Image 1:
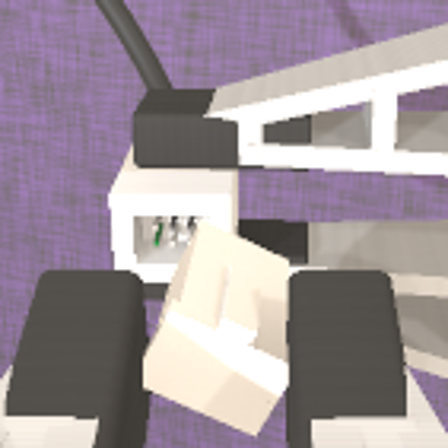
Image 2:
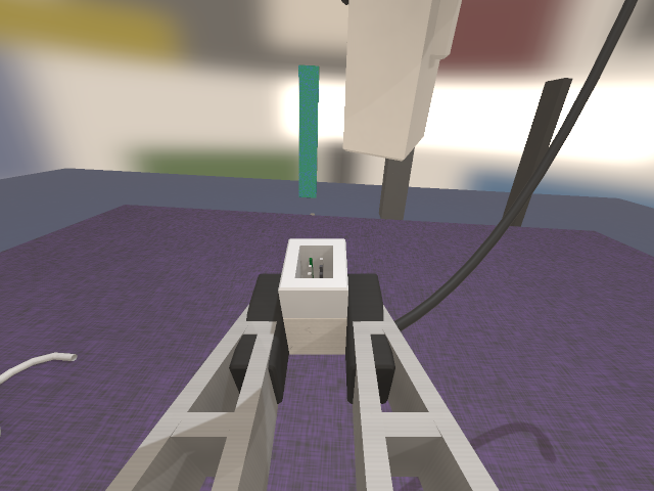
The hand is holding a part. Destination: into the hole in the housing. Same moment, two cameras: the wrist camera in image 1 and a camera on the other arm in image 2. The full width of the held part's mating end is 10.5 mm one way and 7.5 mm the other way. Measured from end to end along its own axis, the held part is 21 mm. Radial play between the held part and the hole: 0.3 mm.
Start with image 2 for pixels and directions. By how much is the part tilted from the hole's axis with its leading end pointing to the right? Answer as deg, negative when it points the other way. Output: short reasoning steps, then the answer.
Leading end at x=385, y=144
10 mm back along its center line: x=398, y=50
If it were straight, that would be at x=396, y=50
The difference has a component of 1.7 px to the right
At about 9.3 px/mm, that's 1.7 / 9.3 = 0.2 mm
Its back end leans asin(0.2 / 10) = 1° that way, so its leading end points to the left
=> -1
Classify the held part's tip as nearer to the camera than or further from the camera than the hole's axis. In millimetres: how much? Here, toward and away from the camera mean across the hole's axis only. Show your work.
Image 2: leading end at x=385, y=144, hole at x=315, y=260
Image 1: leading end at x=230, y=266, hole at x=171, y=240
Let g be the gap along the axis, d the offset away from image 2's camera, and s the offset to the right in image 2
s ≈ 11.2 mm
In image 2 it looks 14.6 mm out along the axis: 0.75 g + 0.65 d - 0.08 s = 14.6
In image 1 it looks 6.9 mm across the axis (right is positive): -0.97 d - 0.23 s = 6.9
Solving: g = 29.1 mm, d = -9.8 mm
=> Nearer, 9.8 mm
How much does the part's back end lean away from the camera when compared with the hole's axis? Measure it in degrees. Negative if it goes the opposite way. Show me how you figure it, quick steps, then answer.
If it were straight, the part would be seen about 72° from end-on
It's seen about 73° from end-on
Its back end leans 73 - 72 = 1° further from the camera, so its leading end points nearer to the camera
=> 1
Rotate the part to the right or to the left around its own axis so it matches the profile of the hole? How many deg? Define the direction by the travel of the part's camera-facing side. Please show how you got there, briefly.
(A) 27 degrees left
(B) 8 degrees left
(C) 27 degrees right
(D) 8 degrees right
Across its leading end, its midline runs from x=359, y=140 to x=414, y=149
Matched to the hole, that would run from x=357, y=143 to x=414, y=145
So it's rolled about 27° to the left
=> C
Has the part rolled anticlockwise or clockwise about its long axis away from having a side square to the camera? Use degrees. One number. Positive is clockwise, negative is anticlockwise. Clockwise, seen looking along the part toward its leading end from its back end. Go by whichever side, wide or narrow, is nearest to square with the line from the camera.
16
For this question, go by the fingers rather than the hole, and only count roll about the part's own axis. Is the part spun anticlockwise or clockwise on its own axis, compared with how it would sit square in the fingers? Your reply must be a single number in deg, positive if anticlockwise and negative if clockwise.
-27
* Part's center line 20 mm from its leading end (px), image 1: x=214, y=369
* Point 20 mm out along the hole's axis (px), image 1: x=152, y=311
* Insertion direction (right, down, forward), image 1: [0.02, -0.39, 0.92]
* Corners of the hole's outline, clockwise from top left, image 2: x=299, y=245, x=333, y=245, x=333, y=278, x=294, y=278
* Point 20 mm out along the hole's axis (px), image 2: x=310, y=176
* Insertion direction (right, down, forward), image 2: [0.00, 0.78, 0.63]
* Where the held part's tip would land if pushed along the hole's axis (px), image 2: x=368, y=294
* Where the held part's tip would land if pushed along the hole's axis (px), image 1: x=241, y=170
